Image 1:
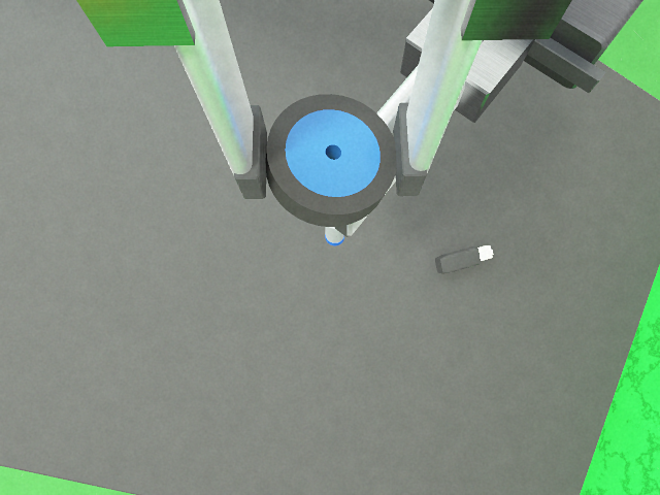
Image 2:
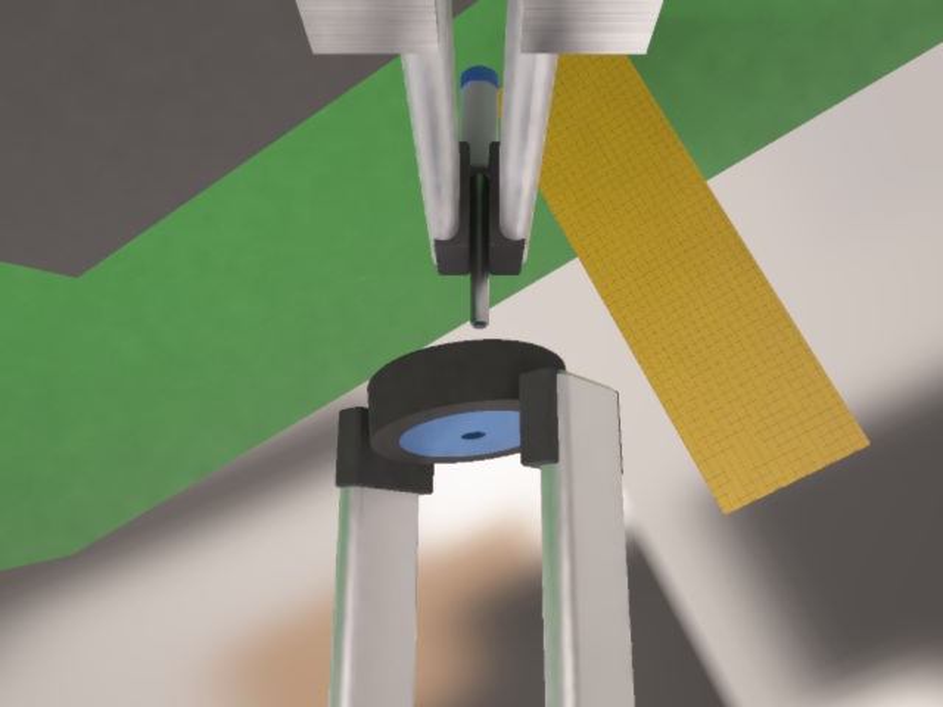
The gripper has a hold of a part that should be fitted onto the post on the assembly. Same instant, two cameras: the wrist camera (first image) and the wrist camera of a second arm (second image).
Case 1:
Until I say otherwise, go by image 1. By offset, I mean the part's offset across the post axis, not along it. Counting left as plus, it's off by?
2.6 mm

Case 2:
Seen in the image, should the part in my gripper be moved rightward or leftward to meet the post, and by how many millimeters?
Rightward, 2.6 mm

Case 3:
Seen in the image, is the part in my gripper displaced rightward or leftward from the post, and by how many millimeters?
Leftward, 2.6 mm

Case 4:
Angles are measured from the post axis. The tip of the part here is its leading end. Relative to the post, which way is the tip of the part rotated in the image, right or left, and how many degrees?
Left, 9 degrees

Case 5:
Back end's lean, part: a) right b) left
a

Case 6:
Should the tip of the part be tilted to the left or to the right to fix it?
The tip should be tilted to the right.

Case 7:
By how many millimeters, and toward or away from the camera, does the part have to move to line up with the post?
1.4 mm toward the camera.
